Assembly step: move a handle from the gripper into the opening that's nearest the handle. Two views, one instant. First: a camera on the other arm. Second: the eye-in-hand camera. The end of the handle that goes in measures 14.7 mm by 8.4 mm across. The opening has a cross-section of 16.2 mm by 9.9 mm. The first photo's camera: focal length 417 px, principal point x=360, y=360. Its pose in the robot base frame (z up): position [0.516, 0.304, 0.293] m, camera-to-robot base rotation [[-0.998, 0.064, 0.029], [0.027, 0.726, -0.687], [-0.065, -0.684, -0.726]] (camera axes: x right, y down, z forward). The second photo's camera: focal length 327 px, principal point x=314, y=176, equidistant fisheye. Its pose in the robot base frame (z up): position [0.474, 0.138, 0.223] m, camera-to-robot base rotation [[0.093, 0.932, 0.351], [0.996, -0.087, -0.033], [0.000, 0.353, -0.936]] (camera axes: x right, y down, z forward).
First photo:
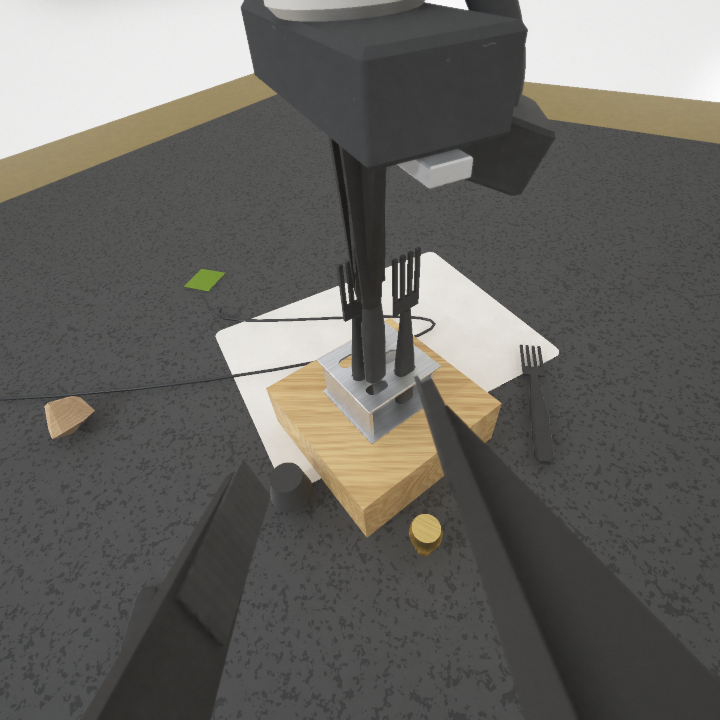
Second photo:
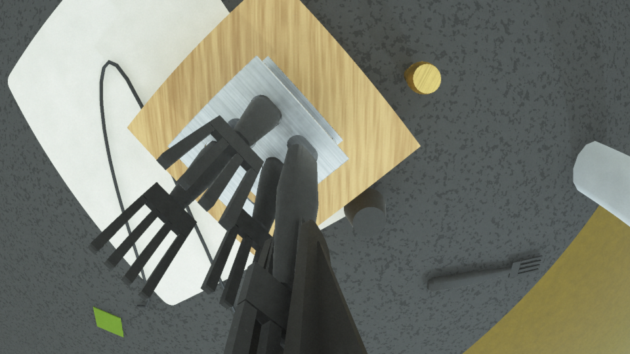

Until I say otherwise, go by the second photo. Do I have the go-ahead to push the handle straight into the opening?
Yes. It's lined up and straight, so guide it straight in.
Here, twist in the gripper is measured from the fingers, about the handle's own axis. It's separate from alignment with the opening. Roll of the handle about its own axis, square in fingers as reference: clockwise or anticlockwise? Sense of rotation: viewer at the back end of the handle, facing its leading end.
Anticlockwise
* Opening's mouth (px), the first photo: x=376, y=386
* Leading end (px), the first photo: x=375, y=379
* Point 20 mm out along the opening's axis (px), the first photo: x=375, y=366
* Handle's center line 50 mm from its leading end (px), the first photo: x=372, y=321
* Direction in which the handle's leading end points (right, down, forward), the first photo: [0.06, 0.68, 0.73]
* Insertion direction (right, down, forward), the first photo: [0.07, 0.68, 0.73]
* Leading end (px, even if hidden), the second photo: x=302, y=156
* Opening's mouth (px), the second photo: x=302, y=150
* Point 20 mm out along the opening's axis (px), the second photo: x=300, y=165
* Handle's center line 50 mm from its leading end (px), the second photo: x=296, y=207
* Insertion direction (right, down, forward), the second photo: [0.00, -0.35, 0.94]
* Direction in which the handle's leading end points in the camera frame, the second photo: [0.00, -0.35, 0.94]
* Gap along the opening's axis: 7.6 mm
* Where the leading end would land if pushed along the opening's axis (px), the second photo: x=302, y=151
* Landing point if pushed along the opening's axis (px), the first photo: x=376, y=387
